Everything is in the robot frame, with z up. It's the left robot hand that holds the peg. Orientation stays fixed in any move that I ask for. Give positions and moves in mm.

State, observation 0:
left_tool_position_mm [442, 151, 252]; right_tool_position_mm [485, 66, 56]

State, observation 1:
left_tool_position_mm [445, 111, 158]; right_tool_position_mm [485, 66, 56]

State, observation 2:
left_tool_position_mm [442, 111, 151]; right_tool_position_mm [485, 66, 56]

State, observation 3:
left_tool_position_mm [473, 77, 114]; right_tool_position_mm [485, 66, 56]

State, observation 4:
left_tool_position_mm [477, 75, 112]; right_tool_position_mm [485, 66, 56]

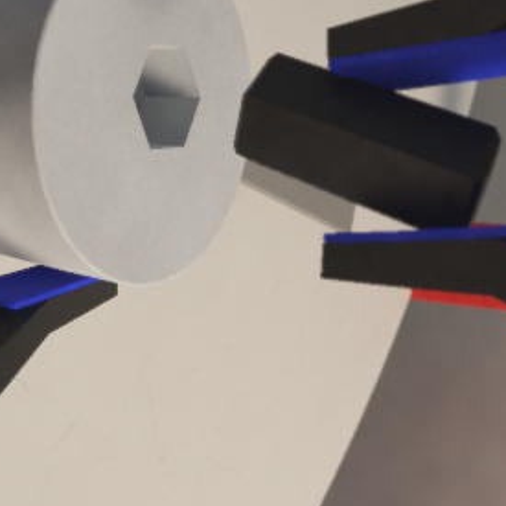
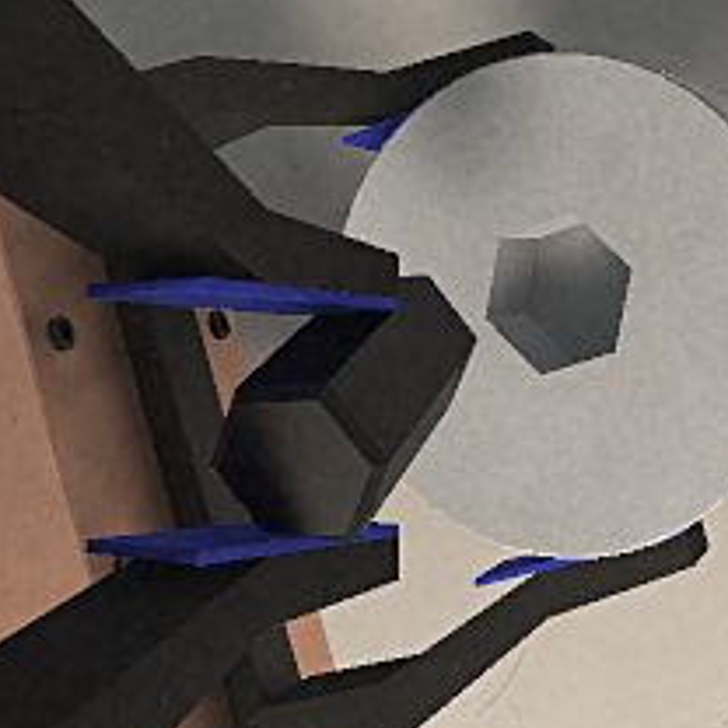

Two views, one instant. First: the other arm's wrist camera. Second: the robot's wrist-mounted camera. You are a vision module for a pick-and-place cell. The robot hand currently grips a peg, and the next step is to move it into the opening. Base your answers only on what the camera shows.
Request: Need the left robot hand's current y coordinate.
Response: 75
